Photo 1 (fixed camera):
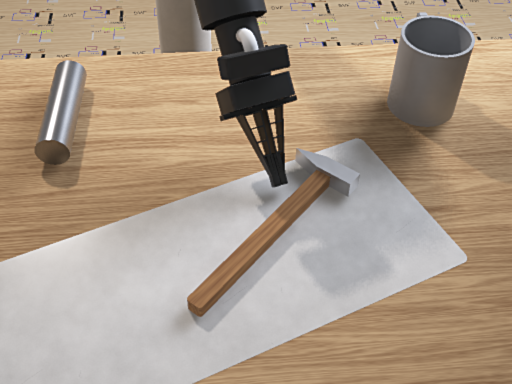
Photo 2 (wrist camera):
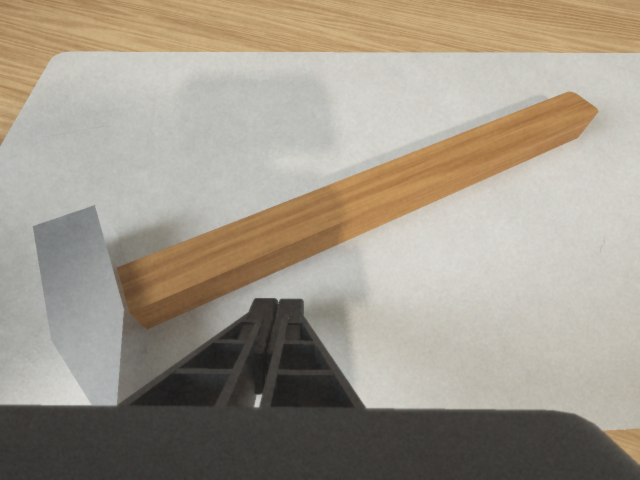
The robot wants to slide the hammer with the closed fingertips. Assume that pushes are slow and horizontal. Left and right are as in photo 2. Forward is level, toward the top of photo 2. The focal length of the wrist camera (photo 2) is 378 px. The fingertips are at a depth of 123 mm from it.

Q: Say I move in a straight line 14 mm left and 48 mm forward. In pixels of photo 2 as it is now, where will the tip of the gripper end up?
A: (249, 199)

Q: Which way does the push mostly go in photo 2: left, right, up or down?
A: up

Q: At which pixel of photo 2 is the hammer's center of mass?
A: (153, 280)

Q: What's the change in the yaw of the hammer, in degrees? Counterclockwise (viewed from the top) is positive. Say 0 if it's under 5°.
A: 32
